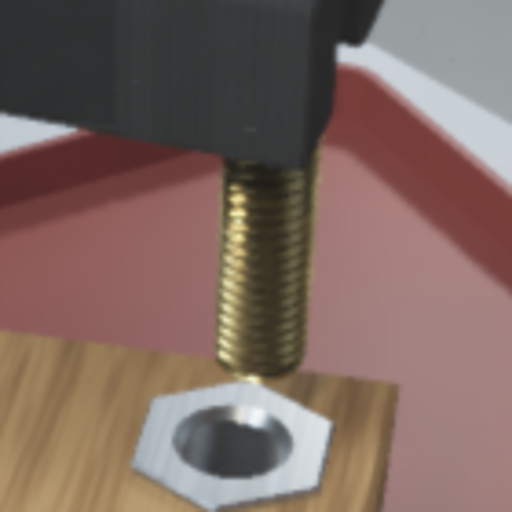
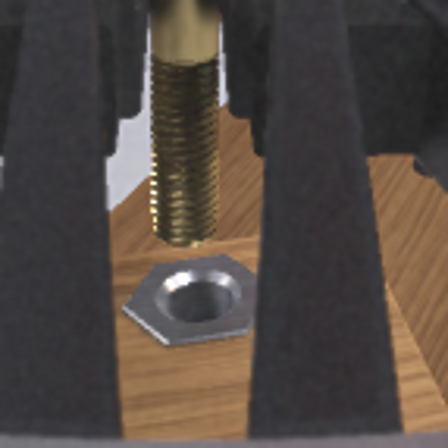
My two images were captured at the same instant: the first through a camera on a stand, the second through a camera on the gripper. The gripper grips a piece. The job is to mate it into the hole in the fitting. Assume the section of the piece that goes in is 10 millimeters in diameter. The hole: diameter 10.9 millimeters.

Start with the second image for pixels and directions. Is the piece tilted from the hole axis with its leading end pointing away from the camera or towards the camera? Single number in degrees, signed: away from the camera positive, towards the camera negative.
0
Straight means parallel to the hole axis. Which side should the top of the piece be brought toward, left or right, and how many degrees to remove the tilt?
Left, 5°
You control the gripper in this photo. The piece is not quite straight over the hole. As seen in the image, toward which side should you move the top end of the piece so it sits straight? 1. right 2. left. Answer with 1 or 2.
2
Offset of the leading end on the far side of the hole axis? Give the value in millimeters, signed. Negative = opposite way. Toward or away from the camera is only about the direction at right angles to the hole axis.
2.0
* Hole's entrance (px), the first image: [233, 441]
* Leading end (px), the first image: [259, 355]
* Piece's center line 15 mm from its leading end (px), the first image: [266, 241]
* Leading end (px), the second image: [184, 231]
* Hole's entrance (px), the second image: [198, 295]
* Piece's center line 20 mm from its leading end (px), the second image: [184, 117]
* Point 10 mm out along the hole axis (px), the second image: [192, 244]
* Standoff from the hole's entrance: 11.2 mm
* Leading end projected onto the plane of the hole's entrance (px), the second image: [191, 288]
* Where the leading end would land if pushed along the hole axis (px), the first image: [252, 439]
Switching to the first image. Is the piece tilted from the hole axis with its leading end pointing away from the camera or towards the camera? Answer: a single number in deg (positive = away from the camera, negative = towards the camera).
5
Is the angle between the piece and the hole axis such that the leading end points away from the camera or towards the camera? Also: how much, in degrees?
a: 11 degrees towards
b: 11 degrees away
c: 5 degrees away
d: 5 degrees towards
c
